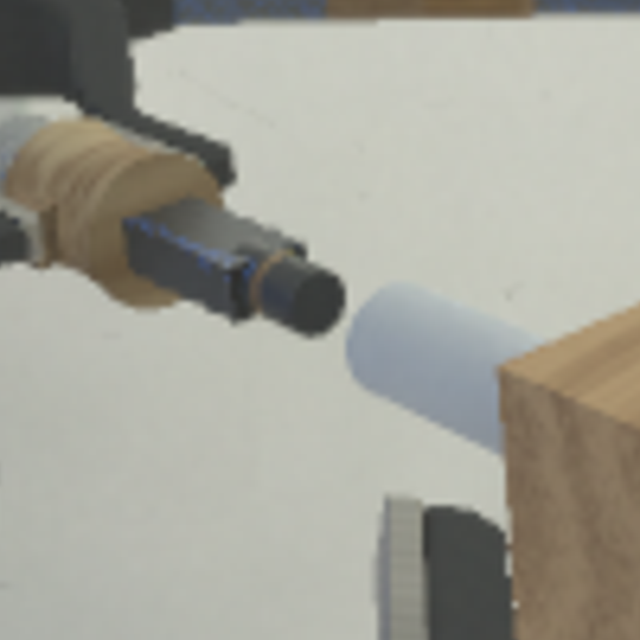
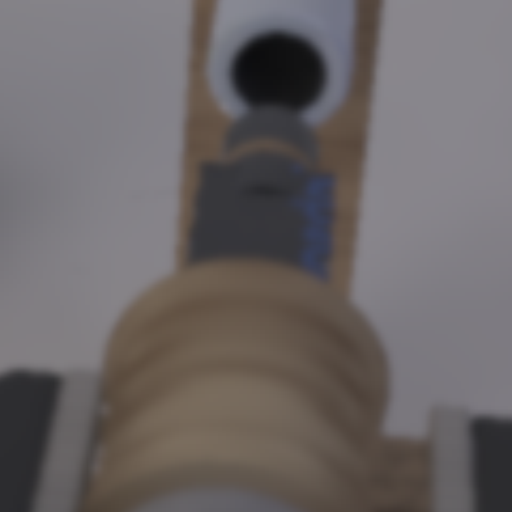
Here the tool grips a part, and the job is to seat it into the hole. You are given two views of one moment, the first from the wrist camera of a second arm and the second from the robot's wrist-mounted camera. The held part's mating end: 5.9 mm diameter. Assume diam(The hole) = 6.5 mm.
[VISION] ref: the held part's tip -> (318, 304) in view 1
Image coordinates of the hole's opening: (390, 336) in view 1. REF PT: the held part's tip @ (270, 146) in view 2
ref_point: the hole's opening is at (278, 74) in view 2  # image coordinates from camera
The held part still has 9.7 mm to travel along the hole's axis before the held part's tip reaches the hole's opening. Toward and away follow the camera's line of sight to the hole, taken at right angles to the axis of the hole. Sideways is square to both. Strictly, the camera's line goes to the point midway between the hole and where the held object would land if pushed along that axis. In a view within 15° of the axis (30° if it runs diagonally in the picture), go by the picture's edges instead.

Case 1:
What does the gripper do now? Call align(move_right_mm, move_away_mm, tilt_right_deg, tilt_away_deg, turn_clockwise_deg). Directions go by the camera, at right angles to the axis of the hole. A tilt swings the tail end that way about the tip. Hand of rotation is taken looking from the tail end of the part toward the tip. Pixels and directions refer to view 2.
align(0.0, 0.0, 0, 0, 0)
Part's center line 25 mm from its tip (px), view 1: (159, 232)
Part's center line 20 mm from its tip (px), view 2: (251, 326)
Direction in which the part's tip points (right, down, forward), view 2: [0.10, -0.47, 0.88]
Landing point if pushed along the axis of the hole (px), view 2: (278, 74)
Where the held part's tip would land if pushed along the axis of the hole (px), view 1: (390, 336)
